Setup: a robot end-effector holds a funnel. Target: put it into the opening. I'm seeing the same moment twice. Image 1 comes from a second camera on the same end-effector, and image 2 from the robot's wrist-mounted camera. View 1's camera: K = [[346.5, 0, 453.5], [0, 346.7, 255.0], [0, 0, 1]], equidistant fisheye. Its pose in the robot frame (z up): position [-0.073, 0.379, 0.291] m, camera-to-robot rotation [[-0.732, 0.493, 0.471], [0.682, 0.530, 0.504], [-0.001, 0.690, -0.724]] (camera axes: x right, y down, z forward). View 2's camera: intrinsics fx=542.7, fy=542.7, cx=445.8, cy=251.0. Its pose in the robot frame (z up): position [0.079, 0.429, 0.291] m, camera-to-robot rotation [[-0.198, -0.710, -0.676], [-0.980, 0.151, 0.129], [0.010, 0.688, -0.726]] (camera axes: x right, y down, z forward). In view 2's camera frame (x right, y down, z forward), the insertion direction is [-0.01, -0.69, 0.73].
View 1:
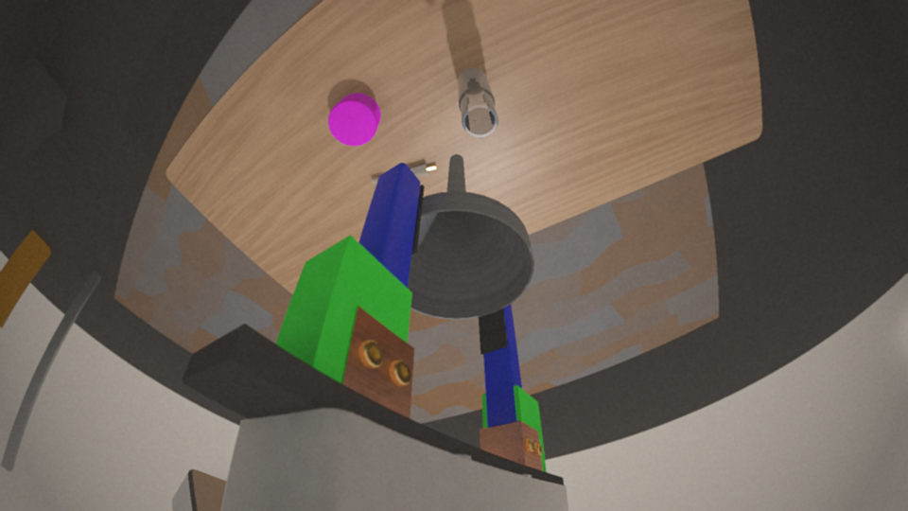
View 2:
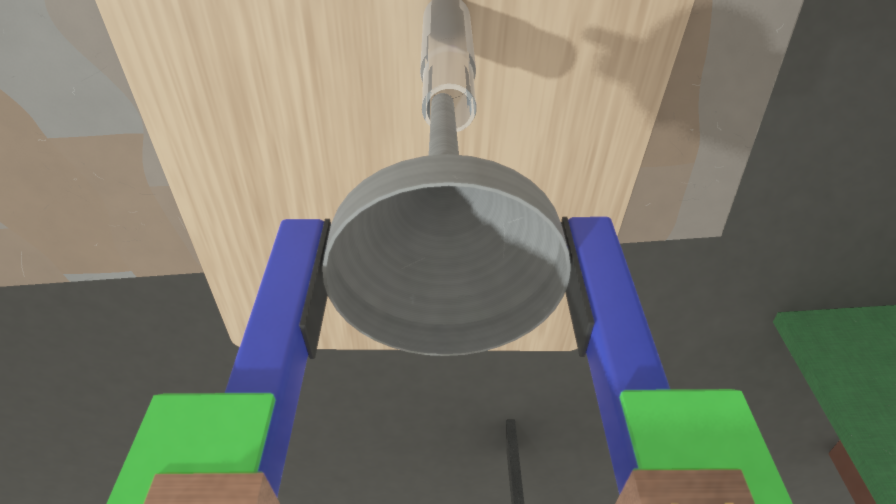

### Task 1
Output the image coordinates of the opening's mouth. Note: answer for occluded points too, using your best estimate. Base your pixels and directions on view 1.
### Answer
(480, 121)
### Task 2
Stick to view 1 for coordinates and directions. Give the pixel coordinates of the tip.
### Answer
(456, 160)
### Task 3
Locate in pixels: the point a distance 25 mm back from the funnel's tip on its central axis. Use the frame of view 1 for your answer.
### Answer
(456, 183)
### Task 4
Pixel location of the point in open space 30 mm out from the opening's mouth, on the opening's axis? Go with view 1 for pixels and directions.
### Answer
(483, 141)
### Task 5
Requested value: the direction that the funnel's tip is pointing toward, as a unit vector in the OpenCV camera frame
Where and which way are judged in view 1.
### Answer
[0.01, -0.69, 0.73]
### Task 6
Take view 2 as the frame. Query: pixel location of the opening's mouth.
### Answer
(449, 109)
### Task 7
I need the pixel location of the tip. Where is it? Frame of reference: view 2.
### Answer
(442, 103)
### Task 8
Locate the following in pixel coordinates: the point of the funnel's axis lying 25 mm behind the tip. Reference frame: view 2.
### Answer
(443, 141)
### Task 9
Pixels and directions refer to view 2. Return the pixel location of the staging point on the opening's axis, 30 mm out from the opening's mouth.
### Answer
(450, 150)
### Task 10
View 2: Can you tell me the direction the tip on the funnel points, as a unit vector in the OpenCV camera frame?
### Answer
[-0.02, -0.68, 0.73]
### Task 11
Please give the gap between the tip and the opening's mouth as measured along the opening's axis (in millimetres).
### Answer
29.3
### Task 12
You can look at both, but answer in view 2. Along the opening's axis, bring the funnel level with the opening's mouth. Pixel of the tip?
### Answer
(442, 66)
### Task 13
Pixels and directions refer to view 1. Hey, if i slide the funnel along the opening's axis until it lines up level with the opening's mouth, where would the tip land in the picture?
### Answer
(456, 138)
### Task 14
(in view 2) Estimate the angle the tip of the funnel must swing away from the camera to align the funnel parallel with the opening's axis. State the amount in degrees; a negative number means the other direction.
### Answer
0
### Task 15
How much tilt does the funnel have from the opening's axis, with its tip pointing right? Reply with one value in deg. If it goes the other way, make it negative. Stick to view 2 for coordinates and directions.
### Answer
0
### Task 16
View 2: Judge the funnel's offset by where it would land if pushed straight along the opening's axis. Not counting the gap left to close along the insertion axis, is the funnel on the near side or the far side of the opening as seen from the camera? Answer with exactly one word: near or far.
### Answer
near
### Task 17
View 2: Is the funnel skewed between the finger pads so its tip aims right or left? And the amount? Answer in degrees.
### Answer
1° left
